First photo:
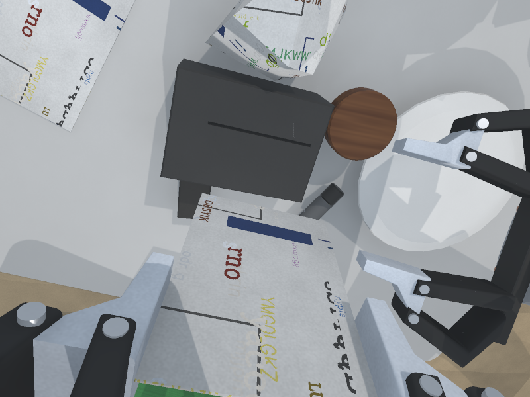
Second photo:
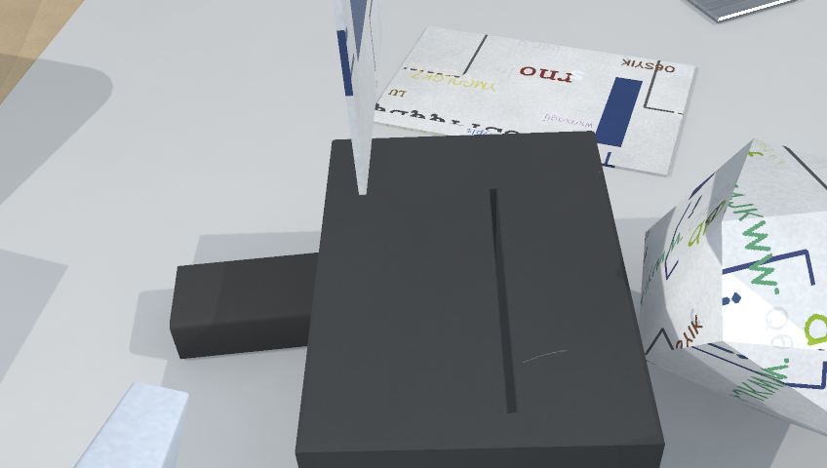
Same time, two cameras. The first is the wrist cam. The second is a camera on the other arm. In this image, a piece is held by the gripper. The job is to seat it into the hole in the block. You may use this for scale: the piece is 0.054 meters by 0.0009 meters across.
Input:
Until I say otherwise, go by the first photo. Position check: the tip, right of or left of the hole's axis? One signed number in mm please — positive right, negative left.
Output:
-8.7
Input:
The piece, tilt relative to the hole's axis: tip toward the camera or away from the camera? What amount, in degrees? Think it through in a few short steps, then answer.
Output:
If it were straight, the piece would be seen about 29° from end-on
It's seen about 28° from end-on
Its back end leans 29 - 28 = 1° toward the camera, so its tip points away from the camera
So: Away, 1°
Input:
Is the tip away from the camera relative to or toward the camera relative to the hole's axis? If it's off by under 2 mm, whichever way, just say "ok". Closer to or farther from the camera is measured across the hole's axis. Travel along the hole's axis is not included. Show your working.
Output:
The first photo: tip at [264, 208], hole at [260, 134]
The second photo: tip at [373, 92], hole at [501, 286]
Let g be the gap along the axis, d the offset away from the first photo's camera, and s the offset to the right in the first photo
s ≈ -8.7 mm
In the first photo it looks 29.3 mm out along the axis: 0.31 g + 0.95 d + 0.07 s = 29.3
In the second photo it looks 27.8 mm out along the axis: 0.69 g - 0.42 d - 0.59 s = 27.8
Solving: g = 43.4 mm, d = 17.3 mm
So: Away
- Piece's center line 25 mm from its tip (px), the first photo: [264, 240]
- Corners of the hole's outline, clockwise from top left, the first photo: [210, 121], [309, 144], [308, 146], [209, 124]
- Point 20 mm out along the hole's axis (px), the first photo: [265, 147]
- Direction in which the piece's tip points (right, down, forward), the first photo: [0.00, -0.44, 0.90]
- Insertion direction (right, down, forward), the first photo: [-0.12, -0.44, 0.89]
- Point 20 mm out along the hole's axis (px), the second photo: [503, 202]
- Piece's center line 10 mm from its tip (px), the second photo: [366, 28]
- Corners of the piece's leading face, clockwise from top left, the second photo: [378, 21], [384, 20], [367, 189], [359, 189]
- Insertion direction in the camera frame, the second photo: [0.05, 0.73, 0.68]
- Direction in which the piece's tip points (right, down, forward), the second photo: [0.07, 0.80, 0.59]
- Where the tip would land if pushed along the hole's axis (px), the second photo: [393, 295]
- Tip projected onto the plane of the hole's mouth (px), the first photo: [254, 169]
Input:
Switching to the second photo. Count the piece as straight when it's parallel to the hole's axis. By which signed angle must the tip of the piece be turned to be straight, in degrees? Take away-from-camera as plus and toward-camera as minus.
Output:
+7°
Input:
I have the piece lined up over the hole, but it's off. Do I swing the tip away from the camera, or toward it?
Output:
Away from the camera.
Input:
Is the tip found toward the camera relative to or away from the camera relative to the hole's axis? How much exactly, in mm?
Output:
Toward, 1.4 mm
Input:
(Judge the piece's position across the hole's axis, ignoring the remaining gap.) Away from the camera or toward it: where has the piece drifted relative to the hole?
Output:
Toward it
